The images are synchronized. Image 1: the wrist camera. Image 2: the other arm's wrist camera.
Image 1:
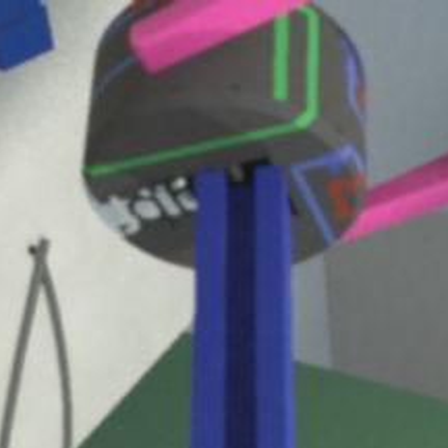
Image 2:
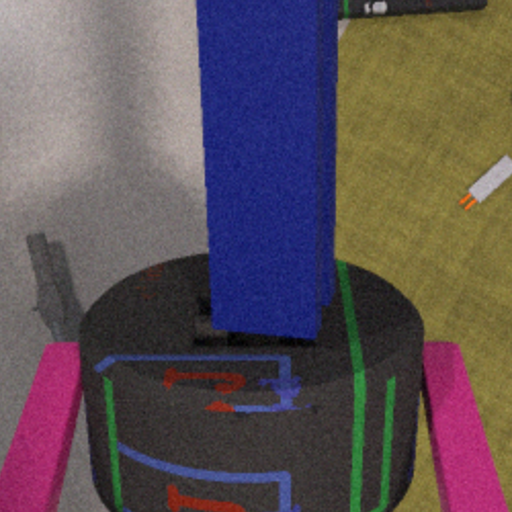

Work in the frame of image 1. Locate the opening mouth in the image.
(240, 197)
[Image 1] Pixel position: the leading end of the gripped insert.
(245, 195)
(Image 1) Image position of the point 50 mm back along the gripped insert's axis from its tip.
(244, 432)
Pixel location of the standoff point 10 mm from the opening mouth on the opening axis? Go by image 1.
(238, 239)
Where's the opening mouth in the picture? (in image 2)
(253, 318)
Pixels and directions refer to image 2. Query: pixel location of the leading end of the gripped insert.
(275, 310)
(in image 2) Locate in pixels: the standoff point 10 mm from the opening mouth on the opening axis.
(253, 261)
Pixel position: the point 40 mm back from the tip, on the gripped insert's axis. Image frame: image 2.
(271, 54)
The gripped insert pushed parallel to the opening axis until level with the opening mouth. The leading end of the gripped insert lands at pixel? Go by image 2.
(275, 326)
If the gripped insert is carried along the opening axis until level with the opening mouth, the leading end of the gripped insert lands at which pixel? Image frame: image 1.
(245, 183)
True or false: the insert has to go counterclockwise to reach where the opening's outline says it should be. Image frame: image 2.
True.
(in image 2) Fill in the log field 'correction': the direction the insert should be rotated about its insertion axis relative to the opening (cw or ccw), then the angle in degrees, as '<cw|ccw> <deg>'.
ccw 13
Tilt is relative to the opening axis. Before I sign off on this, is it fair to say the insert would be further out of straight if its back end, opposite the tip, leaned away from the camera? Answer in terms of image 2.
No
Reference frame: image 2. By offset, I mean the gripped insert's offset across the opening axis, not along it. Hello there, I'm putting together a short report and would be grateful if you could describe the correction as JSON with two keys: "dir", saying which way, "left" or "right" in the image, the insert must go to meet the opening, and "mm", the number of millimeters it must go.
{"dir": "left", "mm": 3.5}
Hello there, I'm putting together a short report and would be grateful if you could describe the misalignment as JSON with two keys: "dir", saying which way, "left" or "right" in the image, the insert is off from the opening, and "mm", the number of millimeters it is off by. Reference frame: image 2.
{"dir": "right", "mm": 3.5}
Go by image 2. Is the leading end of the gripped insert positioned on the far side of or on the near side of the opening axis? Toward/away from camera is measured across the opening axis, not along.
near side
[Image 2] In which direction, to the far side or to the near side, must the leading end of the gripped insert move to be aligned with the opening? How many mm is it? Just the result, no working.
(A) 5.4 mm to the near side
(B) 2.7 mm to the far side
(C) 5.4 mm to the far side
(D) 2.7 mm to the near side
B
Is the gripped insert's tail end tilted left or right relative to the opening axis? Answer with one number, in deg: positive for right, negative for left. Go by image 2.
-1
